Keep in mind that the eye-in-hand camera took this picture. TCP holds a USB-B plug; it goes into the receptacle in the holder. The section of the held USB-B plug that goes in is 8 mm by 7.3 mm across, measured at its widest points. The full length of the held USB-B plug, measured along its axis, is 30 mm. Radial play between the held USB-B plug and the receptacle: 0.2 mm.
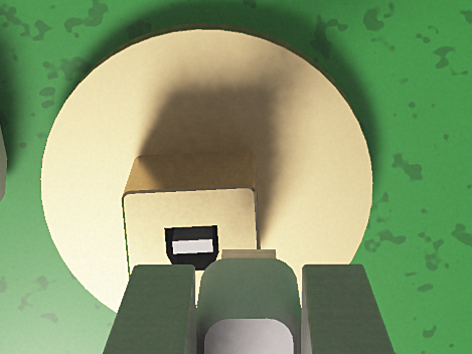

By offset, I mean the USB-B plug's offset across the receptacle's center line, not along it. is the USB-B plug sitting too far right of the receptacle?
yes
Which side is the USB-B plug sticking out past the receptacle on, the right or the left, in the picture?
right
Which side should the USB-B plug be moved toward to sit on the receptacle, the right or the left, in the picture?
left
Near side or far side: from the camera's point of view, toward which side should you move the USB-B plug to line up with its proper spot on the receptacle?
Far side
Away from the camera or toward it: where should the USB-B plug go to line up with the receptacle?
Away from it
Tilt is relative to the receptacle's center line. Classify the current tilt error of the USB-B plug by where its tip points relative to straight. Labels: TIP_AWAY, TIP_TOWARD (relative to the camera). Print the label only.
TIP_AWAY
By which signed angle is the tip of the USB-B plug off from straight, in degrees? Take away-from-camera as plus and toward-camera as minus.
+8°
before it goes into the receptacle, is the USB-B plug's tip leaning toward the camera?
no
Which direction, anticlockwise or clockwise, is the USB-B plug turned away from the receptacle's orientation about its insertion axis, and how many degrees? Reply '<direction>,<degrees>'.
clockwise,3
